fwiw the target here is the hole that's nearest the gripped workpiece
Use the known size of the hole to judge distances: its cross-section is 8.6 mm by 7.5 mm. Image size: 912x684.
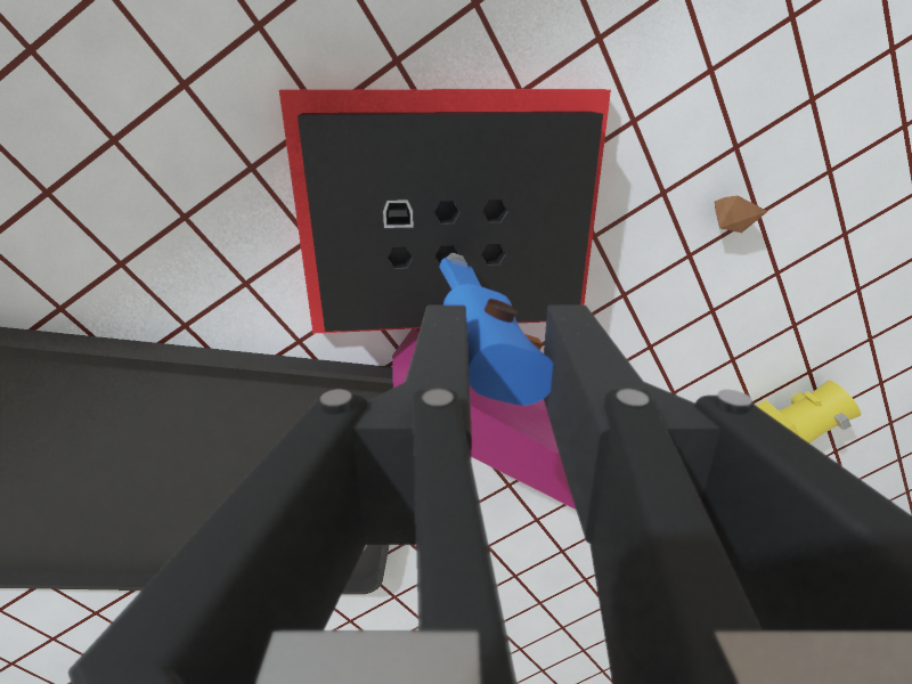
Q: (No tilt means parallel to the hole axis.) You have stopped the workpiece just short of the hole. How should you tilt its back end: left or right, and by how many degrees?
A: Left, 3°
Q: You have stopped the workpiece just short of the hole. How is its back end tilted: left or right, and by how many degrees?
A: Right, 3°
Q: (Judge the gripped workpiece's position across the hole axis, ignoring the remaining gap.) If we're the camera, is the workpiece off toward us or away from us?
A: away from us
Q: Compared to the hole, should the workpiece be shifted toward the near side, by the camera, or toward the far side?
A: Toward the near side, 1 mm.
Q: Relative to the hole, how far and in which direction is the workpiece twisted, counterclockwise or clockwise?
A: It's twisted 22° clockwise.
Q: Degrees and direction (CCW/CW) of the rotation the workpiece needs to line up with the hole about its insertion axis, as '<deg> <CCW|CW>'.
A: 22 CCW
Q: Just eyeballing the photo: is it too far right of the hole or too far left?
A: It's too far right.
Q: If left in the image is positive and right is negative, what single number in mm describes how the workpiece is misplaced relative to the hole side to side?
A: -1 mm
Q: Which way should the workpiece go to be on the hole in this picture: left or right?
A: left
